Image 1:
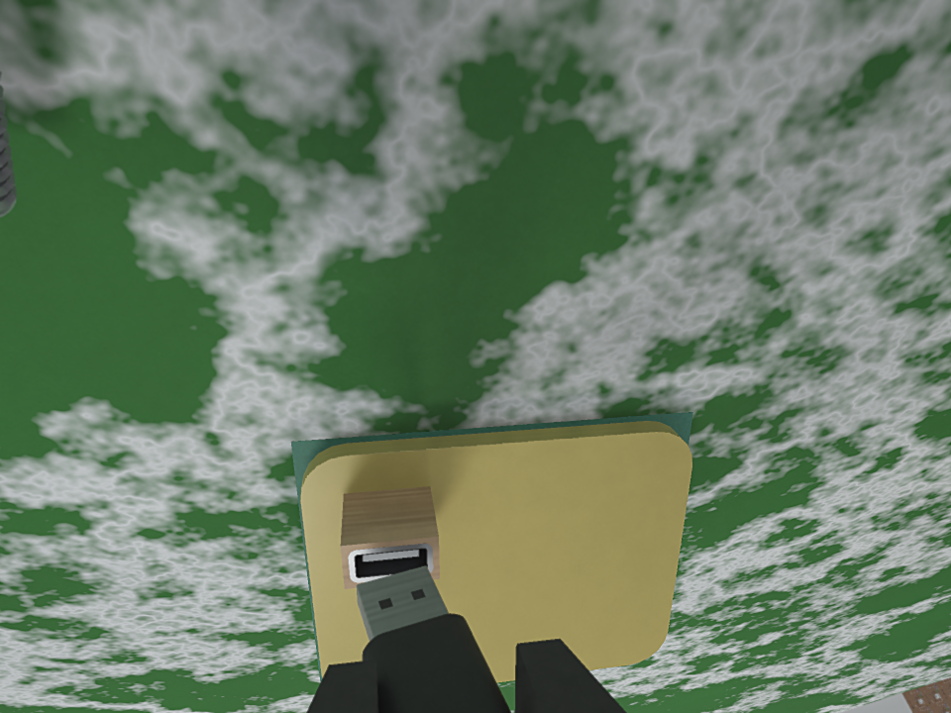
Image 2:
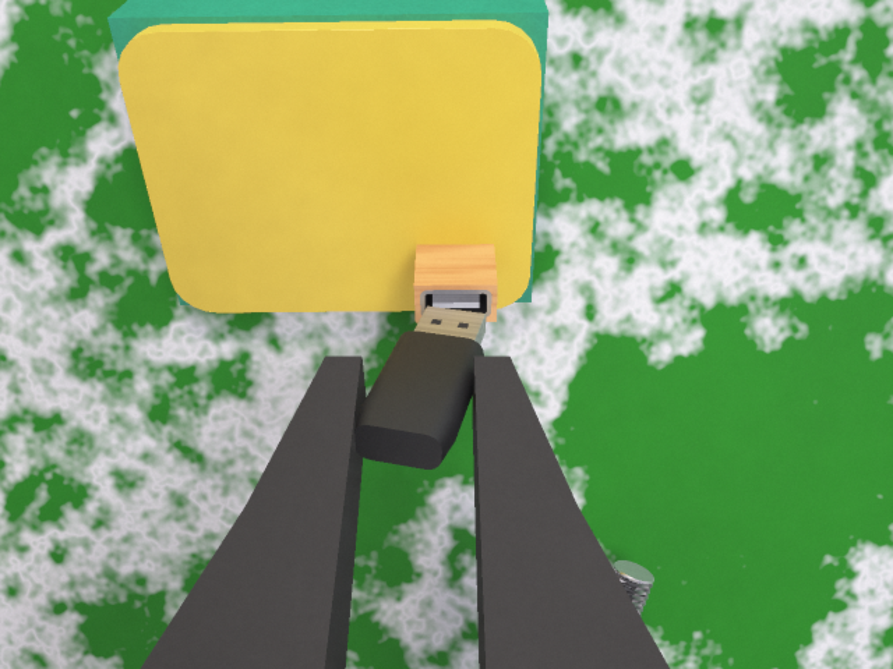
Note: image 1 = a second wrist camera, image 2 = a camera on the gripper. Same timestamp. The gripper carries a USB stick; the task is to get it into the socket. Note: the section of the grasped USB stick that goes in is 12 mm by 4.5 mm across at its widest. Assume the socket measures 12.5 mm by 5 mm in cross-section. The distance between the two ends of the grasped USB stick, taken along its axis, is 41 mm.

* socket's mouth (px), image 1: (391, 562)
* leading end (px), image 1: (392, 583)
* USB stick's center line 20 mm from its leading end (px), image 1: (432, 685)
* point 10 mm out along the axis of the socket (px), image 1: (393, 604)
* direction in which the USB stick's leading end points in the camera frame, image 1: [-0.38, -0.42, 0.82]
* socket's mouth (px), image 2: (455, 304)
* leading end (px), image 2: (456, 319)
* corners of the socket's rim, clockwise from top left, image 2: (424, 294), (487, 293), (486, 313), (425, 314)
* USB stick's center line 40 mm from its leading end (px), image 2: (398, 445)
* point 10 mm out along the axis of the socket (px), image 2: (456, 333)
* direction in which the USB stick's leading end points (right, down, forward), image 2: [0.24, -0.51, 0.83]
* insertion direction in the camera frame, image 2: [0.00, -0.60, 0.80]
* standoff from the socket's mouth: 5 mm
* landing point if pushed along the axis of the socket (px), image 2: (456, 303)
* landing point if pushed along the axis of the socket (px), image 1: (391, 563)

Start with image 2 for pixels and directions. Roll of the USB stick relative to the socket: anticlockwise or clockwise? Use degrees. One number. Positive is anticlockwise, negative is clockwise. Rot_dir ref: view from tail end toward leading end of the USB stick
-1

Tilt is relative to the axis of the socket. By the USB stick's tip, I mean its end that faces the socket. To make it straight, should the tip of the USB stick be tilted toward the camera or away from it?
The tip should be tilted 5° toward the camera.

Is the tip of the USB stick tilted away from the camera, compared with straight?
Yes

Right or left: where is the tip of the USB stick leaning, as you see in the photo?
right

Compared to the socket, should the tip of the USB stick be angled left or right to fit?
Left.

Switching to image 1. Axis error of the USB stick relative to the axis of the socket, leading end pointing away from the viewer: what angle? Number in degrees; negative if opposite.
-5

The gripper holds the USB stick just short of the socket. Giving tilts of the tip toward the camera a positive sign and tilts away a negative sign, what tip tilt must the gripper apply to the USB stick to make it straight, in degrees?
-5°
